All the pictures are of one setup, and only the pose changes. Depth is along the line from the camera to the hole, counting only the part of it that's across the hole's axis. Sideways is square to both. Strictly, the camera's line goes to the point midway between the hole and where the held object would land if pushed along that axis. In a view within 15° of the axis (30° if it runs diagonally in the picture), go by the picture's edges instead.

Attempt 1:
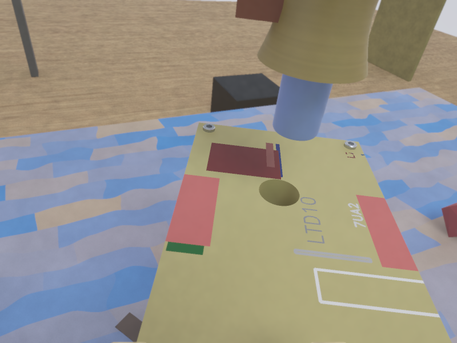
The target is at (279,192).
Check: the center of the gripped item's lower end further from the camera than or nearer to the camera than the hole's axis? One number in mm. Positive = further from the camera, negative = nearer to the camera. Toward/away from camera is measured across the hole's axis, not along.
0.0
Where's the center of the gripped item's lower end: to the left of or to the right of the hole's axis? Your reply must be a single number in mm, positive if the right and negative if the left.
0.0

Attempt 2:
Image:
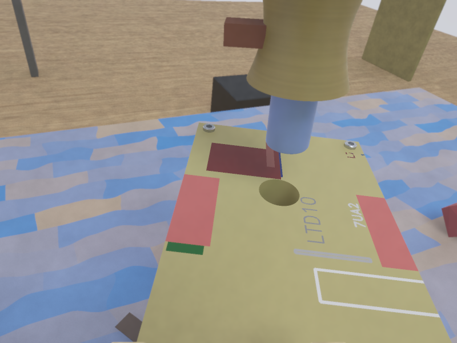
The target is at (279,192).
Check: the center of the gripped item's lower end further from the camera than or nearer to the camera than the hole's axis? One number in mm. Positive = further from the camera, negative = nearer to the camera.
3.2
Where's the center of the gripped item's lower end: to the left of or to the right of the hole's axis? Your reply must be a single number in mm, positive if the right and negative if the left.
-1.5

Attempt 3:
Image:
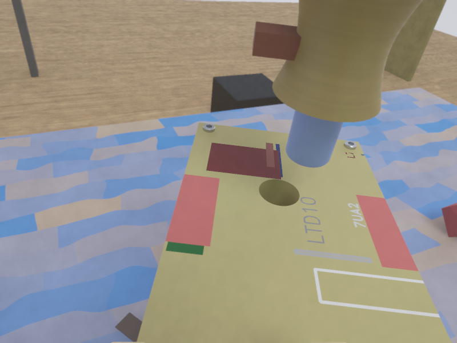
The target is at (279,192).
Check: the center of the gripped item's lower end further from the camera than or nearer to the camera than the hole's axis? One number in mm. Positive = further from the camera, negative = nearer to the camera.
-0.6
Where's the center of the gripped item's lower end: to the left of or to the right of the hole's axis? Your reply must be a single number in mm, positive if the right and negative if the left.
6.1

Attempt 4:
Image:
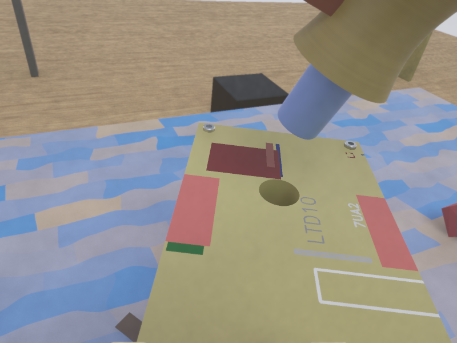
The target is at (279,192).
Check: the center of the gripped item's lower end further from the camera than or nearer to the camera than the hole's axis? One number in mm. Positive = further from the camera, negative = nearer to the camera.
0.0
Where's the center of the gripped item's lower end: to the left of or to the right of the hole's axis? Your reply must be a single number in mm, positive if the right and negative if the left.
0.1

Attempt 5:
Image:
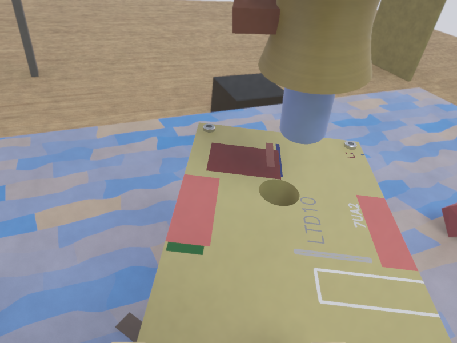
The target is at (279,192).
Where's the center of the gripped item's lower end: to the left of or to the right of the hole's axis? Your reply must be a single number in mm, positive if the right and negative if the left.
2.5

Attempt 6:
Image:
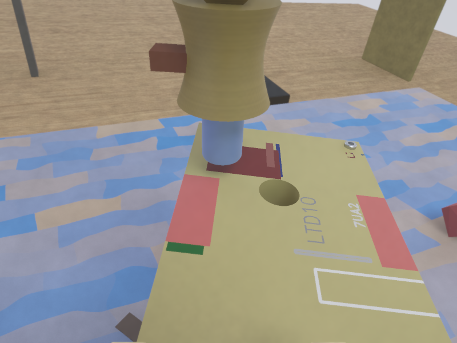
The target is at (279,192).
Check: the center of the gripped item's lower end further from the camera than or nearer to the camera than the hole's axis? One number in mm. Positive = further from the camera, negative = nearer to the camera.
6.4
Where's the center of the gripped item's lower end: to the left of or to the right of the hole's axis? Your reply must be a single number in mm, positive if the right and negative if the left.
-23.9

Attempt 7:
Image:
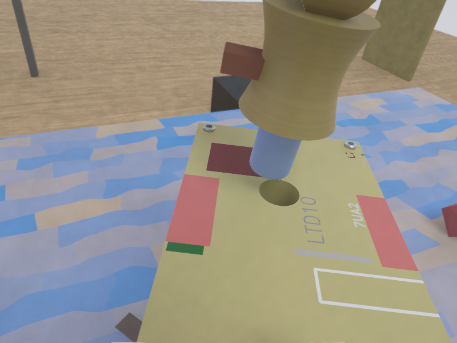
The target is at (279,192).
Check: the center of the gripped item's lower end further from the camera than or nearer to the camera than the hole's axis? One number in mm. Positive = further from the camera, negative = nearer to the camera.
0.3
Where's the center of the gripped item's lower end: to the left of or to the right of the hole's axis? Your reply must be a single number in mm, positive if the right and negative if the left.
-5.6

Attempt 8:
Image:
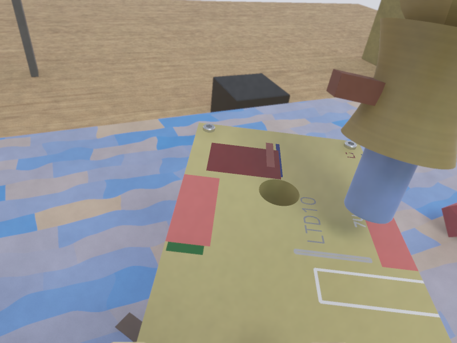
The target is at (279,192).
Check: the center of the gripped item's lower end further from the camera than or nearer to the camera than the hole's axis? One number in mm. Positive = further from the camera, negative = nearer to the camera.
-7.6
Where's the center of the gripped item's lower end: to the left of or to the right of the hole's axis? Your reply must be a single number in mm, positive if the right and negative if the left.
29.7
